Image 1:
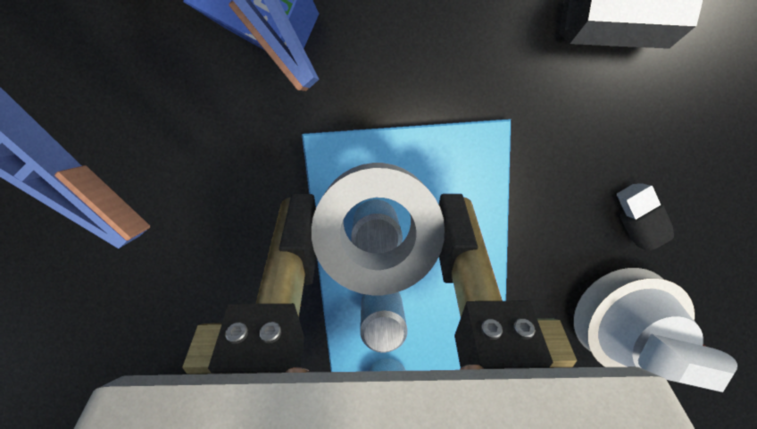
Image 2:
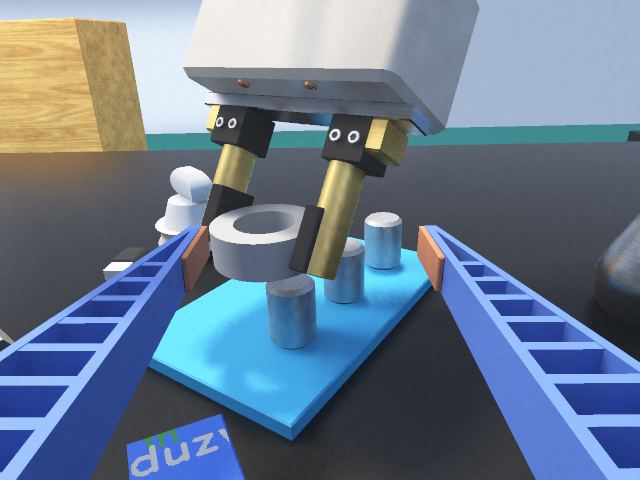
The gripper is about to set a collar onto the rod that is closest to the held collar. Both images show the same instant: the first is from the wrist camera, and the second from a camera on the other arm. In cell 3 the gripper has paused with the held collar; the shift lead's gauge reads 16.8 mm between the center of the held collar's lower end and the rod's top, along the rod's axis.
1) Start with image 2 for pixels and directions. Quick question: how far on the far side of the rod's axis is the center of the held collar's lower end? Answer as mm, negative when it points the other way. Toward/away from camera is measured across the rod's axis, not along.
-10

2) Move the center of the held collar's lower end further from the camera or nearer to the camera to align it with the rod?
further

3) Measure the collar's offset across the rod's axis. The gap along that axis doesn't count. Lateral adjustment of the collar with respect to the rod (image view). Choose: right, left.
Right
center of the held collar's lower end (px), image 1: (377, 221)
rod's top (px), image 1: (377, 239)
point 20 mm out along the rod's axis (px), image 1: (378, 257)
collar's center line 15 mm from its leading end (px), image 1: (378, 234)
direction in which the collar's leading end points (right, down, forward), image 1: [-0.03, -0.25, 0.97]
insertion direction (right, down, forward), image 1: [-0.03, -0.26, 0.97]
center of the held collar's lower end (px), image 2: (267, 257)
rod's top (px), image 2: (290, 280)
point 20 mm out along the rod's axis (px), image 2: (287, 239)
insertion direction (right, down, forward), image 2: [0.03, 0.92, 0.39]
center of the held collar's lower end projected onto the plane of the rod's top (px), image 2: (270, 292)
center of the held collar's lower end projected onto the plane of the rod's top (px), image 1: (376, 210)

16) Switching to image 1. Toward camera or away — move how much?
13 mm away from the camera.

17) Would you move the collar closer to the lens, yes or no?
No
